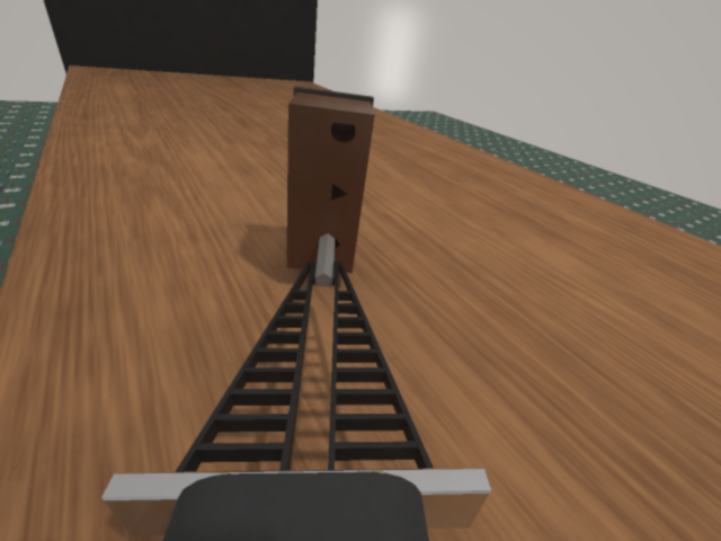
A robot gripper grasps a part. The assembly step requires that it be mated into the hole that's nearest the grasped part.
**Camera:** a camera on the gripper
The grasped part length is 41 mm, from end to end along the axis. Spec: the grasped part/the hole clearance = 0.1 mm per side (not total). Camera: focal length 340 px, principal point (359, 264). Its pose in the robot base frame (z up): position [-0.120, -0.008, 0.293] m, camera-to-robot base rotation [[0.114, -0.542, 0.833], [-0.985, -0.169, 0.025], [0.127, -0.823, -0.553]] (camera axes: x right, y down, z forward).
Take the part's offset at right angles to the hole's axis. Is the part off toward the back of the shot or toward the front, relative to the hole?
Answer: Toward the front

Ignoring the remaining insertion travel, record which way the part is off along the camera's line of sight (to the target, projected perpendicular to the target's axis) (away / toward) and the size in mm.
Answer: Toward, 3.5 mm
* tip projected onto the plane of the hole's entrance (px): (327, 239)
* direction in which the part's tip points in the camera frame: [-0.04, -0.55, 0.83]

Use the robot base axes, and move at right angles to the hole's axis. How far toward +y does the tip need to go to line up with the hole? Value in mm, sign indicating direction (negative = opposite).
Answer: -3.3
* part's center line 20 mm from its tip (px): (325, 258)
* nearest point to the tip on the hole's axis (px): (332, 245)

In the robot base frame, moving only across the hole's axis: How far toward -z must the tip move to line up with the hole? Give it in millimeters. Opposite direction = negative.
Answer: 3.4

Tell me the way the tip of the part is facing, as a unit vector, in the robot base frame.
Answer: [0.99, 0.15, -0.01]
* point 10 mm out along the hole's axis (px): (331, 253)

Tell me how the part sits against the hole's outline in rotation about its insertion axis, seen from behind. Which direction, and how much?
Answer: Counterclockwise, 18 degrees

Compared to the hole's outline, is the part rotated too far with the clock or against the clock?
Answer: against

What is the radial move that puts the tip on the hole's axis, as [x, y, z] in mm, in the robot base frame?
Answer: [0.5, -3.3, -3.4]
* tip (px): (327, 240)

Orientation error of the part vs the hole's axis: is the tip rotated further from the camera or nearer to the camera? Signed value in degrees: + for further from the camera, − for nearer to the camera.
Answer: 0
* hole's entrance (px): (332, 244)
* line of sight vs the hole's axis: 31°
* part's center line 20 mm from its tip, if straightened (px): (325, 258)
